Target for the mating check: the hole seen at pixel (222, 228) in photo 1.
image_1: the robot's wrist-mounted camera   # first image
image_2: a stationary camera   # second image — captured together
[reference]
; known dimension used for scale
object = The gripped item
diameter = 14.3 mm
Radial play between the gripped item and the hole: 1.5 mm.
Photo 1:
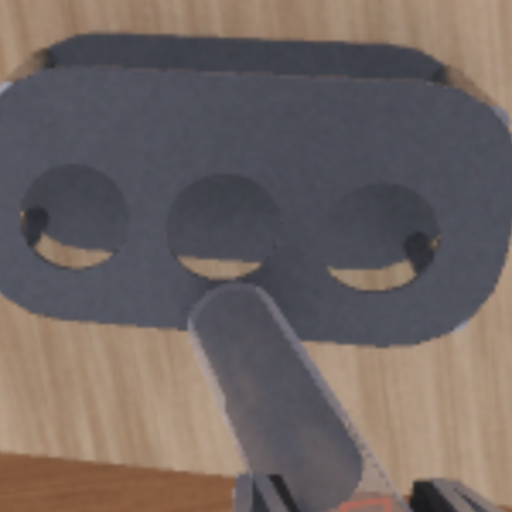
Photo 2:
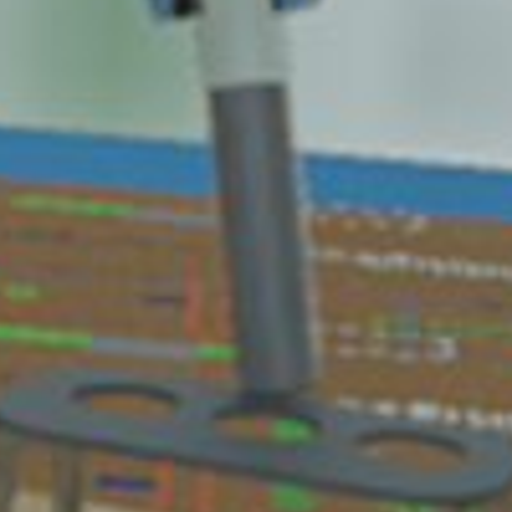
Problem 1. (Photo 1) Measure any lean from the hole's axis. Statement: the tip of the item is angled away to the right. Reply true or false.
false
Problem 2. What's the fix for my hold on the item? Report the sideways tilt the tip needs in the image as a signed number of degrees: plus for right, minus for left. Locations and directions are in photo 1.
11°
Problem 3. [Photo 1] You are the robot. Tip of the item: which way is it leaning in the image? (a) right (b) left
b
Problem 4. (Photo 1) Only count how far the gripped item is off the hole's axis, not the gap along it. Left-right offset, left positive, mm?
-1.4 mm
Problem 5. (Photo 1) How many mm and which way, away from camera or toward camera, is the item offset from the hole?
14.9 mm away from the camera.
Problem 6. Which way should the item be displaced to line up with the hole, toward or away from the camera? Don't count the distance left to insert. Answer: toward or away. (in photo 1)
toward
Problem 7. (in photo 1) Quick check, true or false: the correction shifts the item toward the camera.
True
